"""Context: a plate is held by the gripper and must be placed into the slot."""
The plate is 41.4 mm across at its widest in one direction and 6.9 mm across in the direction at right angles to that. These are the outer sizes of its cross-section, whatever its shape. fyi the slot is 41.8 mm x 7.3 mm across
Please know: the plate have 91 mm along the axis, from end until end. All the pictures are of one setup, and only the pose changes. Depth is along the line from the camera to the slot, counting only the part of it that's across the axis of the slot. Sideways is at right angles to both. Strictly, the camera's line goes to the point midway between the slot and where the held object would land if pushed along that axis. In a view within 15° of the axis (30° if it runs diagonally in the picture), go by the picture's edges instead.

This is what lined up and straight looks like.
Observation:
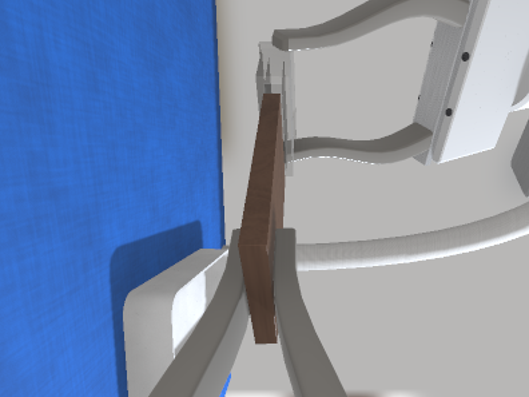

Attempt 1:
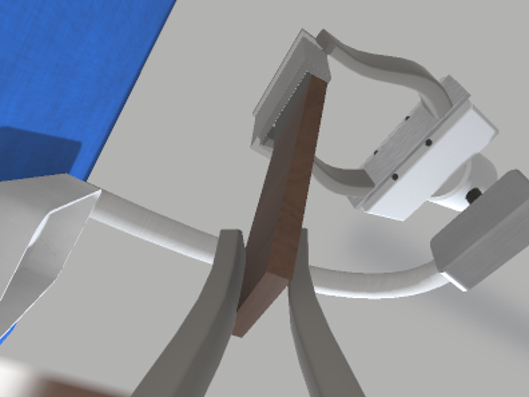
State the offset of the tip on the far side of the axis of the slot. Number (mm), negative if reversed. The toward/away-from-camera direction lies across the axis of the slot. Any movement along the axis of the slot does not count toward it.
-5.3

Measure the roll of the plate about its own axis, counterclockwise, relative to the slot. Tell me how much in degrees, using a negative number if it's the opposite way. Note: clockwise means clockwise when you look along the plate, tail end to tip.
8

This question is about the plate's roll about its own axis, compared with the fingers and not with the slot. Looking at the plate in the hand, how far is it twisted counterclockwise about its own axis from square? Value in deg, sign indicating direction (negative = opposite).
-25
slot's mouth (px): [288, 115]
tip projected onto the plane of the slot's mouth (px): [297, 104]

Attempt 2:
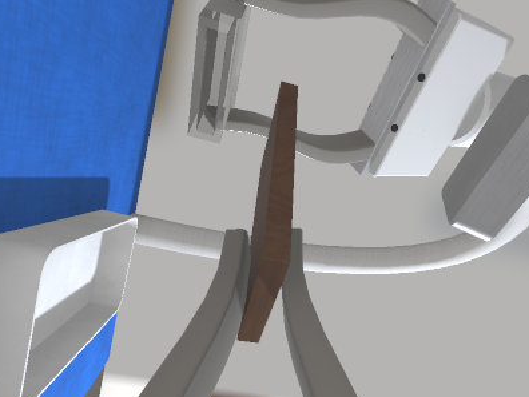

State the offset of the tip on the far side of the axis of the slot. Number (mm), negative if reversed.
7.3

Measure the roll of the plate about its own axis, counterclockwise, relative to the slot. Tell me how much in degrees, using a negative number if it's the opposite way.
1

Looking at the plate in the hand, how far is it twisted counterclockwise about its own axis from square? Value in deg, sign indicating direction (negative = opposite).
-16
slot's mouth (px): [210, 86]
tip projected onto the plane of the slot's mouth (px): [278, 126]

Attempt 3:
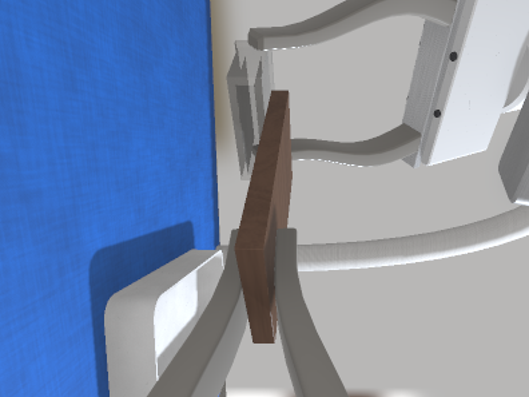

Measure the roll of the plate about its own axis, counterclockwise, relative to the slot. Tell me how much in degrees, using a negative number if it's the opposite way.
0

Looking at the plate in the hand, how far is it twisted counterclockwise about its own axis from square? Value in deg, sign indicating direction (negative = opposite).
0
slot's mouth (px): [250, 133]
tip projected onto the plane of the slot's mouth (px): [283, 134]
